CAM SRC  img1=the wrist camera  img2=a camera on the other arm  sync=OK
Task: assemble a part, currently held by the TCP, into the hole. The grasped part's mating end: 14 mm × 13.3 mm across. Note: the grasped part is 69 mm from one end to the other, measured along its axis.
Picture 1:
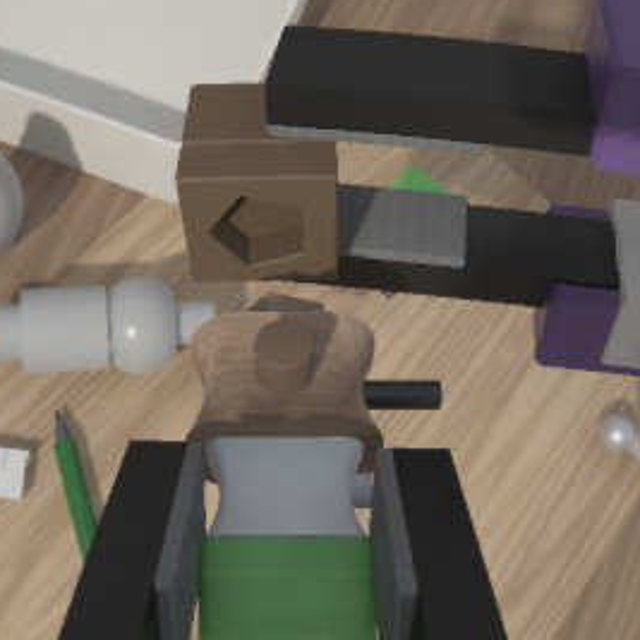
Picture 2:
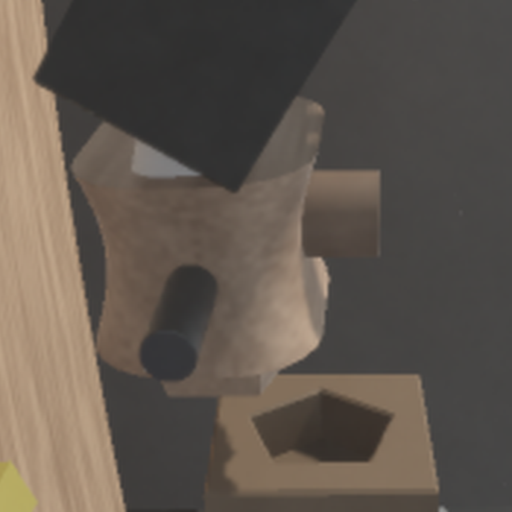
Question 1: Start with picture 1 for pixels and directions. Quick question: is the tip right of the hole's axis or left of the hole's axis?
right
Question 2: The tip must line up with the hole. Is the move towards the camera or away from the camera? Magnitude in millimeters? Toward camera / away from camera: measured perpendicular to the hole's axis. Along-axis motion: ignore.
towards, 9 mm
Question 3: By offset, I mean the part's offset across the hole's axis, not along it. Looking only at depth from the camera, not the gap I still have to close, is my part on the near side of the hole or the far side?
It's on the far side.
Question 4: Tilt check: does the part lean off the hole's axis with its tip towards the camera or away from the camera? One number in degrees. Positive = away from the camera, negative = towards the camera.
-1
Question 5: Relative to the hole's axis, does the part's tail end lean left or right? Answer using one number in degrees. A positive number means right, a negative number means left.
+2
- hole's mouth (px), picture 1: (260, 233)
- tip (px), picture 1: (282, 320)
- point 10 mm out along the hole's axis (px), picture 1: (257, 284)
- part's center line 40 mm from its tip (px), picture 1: (286, 578)
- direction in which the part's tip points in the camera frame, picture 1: [-0.03, -0.82, 0.58]
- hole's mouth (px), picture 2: (321, 427)
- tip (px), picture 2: (221, 364)
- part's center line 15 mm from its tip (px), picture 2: (209, 214)
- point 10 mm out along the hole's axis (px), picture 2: (320, 337)
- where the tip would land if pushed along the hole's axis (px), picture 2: (226, 443)
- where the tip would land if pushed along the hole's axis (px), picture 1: (283, 275)
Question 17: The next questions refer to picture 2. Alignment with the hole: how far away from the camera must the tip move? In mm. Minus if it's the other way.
+3
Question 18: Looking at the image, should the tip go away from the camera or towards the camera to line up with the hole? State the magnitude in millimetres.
away, 3 mm
